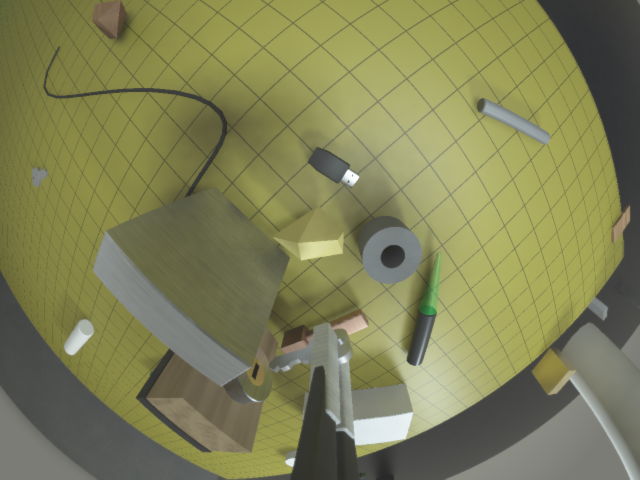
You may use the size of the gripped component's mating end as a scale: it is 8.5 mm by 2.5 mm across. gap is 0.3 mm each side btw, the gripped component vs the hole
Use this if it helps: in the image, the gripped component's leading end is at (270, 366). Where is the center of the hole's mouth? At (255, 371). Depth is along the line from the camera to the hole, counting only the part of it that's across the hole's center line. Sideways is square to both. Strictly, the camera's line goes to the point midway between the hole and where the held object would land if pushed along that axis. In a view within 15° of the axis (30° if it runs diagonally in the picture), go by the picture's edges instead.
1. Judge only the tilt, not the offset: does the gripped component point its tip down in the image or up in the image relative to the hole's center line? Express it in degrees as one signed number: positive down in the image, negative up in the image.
2

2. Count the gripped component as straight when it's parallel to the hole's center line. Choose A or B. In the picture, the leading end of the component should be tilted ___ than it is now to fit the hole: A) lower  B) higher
B

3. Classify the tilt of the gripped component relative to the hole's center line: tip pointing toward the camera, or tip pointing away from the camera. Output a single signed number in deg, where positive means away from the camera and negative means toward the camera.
-5

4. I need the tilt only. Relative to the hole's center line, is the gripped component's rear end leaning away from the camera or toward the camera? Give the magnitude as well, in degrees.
5° away

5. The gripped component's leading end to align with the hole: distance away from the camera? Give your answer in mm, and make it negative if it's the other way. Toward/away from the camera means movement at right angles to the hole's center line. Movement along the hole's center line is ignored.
-0.3

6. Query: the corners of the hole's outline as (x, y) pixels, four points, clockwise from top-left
(255, 361), (259, 366), (255, 380), (251, 376)

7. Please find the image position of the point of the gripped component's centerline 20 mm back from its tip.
(311, 354)

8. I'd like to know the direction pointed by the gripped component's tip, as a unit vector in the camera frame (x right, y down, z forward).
[-0.92, 0.38, 0.08]

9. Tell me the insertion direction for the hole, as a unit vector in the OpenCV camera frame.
[-0.91, 0.38, 0.17]

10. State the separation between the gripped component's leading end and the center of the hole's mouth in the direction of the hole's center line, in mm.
8.2

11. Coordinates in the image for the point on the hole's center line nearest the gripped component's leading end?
(270, 367)

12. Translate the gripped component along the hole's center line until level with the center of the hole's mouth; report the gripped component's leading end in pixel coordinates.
(255, 369)
